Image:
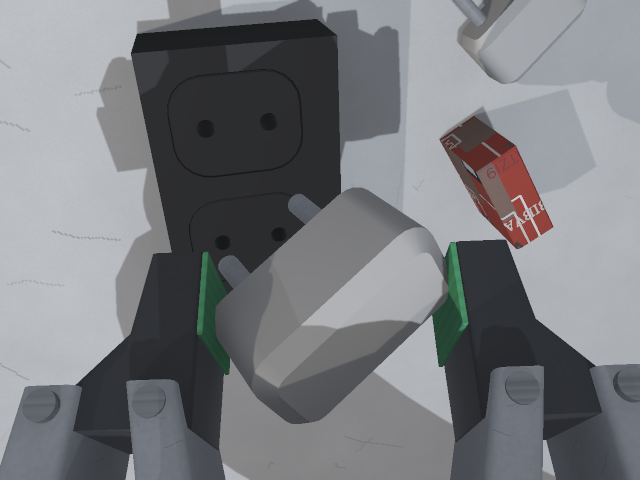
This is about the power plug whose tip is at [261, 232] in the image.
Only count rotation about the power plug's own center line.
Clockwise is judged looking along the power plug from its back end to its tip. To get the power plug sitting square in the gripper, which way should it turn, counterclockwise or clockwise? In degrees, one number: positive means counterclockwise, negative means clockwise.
-28.3
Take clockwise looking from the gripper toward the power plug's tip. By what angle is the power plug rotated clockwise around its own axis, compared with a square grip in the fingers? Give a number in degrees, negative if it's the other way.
-28.3
